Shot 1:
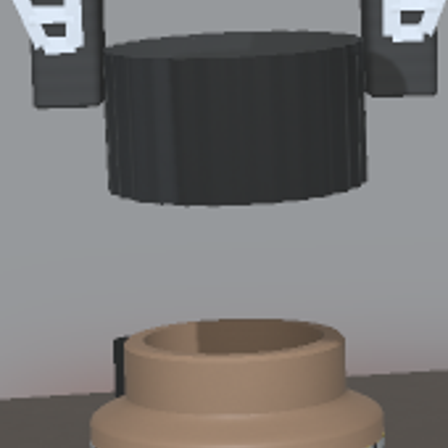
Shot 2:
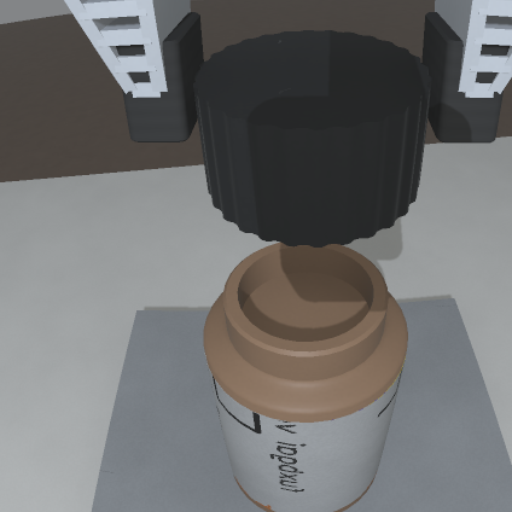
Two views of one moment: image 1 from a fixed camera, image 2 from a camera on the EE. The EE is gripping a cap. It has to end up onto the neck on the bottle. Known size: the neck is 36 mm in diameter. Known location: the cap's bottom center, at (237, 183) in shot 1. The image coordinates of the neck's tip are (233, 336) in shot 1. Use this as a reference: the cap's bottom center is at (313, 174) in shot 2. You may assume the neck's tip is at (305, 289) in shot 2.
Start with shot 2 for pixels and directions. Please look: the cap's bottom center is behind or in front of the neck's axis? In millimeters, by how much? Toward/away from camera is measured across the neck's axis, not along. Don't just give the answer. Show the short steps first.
Shot 2: bottom at (313, 174), neck at (305, 289)
Shot 1: bottom at (237, 183), neck at (233, 336)
Let g be the gap along the axis, d the offset away from shot 2's camera, and s the offset to the right in shot 2
s ≈ 1.5 mm
In shot 2 it looks 23.0 mm out along the axis: 0.71 g + 0.71 d - 0.01 s = 23.0
In shot 1 it looks 25.2 mm out along the axis: 0.98 g + 0.18 d = 25.2
Solving: g = 24.2 mm, d = 8.2 mm
=> 8.2 mm behind

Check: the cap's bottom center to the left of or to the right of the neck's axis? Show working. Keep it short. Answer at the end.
Bottom at (313, 174), neck at (305, 289)
Gap along the axis ≈ 24.1 mm
Pushed straight on, it lands at (312, 263)
Its miss has a component of 6.9 px to the right
Scale that way ≈ 4.51 px/mm
Offset = 6.9 / 4.51 = 1.5 mm
=> Right

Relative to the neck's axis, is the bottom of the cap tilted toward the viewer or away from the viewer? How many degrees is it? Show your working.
If it were straight, the cap would be seen about 58° from end-on
It's seen about 55° from end-on
Its back end leans 58 - 55 = 3° toward the viewer, so its bottom points away from the viewer
=> 3 degrees away
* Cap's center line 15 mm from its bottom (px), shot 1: (234, 93)
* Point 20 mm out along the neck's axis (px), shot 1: (229, 214)
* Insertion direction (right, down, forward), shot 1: [0.04, 0.99, 0.13]
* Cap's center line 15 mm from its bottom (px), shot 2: (312, 109)
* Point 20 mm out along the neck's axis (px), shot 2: (305, 216)
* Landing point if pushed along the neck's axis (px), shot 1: (242, 327)

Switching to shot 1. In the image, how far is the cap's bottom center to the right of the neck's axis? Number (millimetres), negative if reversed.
+1.5

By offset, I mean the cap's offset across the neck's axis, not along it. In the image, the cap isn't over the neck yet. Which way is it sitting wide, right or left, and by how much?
Right, 1.5 mm
